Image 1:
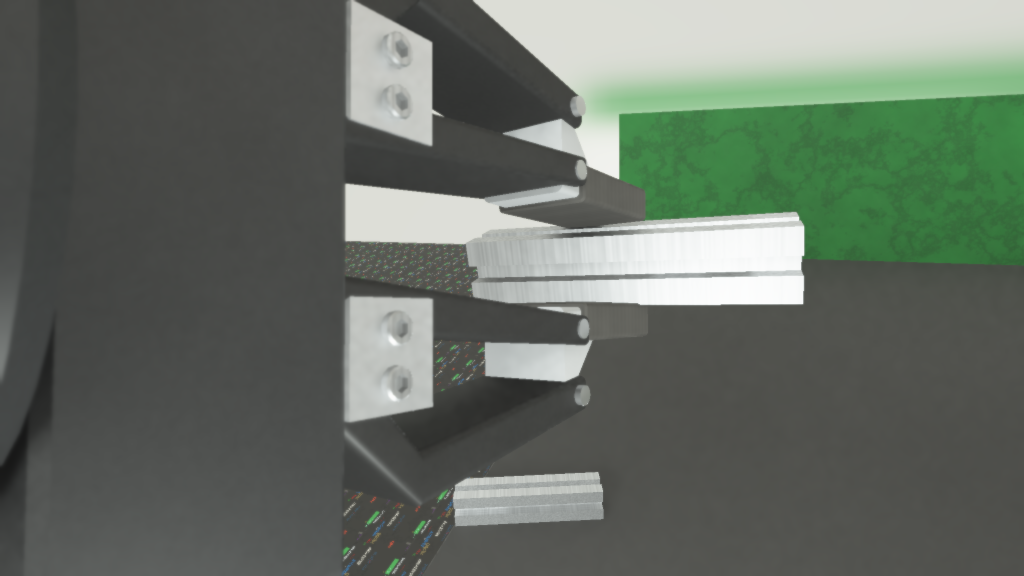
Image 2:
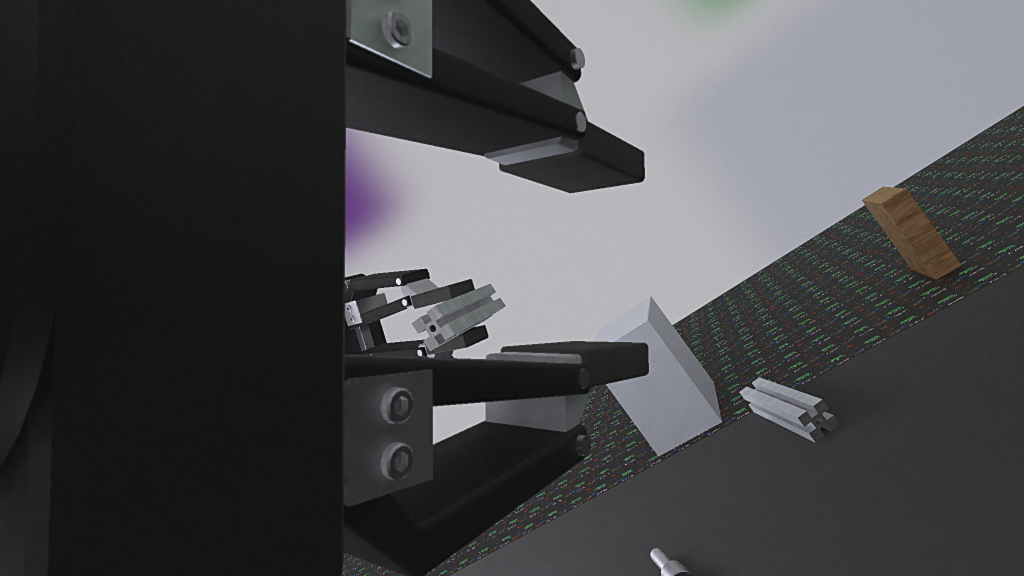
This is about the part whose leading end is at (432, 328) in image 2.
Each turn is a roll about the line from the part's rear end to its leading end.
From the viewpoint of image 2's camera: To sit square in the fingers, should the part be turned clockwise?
Yes

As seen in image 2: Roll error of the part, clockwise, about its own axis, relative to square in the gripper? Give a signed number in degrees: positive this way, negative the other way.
-19

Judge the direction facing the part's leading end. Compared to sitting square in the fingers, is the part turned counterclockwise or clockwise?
Counterclockwise

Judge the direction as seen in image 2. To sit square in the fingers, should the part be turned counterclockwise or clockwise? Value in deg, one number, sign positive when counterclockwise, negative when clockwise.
-19
